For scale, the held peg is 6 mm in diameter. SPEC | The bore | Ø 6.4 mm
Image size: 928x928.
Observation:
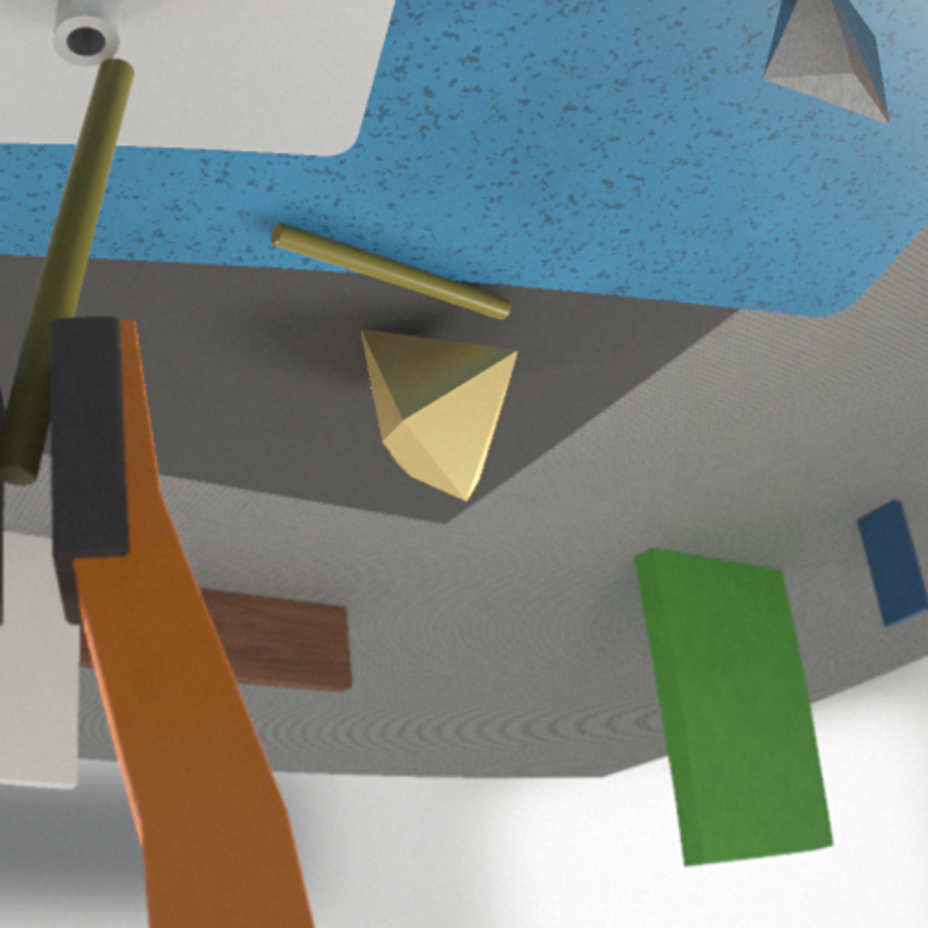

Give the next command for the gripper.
Swing the held peg's tail end 8° right and 3° to the near side, pivoting on its leading end. Move the held peg 5.4 mm left and 3.8 mm to the near side. Then push it straight in.
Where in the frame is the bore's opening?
[86, 41]
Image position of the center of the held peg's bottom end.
[117, 70]
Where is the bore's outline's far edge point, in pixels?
[85, 56]
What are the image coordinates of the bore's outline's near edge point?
[87, 26]
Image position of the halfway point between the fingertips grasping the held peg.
[27, 368]
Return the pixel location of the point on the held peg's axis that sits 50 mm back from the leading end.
[50, 322]
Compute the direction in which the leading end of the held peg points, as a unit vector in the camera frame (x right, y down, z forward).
[0.12, -0.89, 0.44]
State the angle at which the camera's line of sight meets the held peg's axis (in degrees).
45°
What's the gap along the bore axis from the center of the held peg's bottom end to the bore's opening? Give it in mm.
2.2 mm
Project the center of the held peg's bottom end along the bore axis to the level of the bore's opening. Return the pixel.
[117, 61]
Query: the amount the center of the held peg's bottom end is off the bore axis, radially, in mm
6.6 mm
